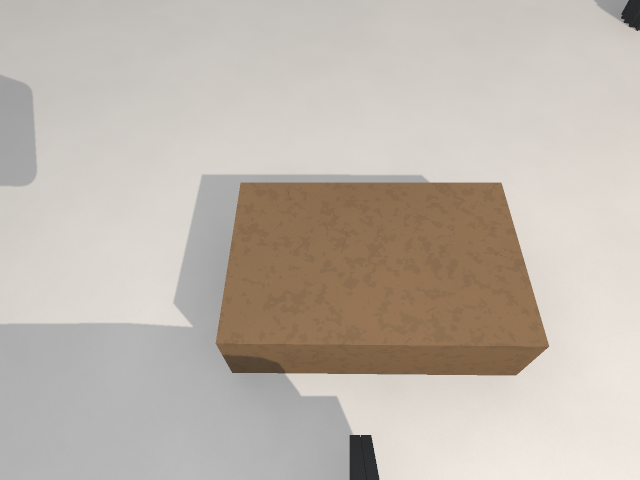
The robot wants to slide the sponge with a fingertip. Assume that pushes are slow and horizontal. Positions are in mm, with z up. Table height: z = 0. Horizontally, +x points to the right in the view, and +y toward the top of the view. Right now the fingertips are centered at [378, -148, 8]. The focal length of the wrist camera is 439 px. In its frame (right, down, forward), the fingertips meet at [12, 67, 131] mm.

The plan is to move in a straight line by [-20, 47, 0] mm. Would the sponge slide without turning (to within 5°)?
No

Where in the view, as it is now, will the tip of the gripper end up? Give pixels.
[298, 320]

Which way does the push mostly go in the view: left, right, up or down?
up

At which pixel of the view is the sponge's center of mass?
[371, 274]
